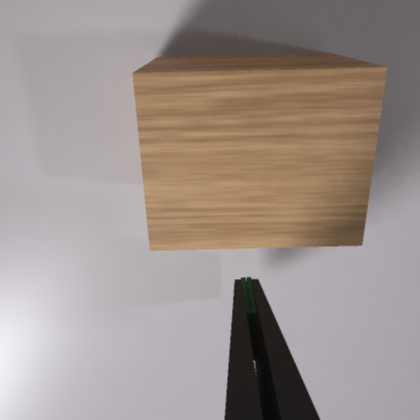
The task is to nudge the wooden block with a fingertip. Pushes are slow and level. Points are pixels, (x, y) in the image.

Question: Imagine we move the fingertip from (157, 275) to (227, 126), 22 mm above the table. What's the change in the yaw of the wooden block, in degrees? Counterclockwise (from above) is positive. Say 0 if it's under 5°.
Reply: -39
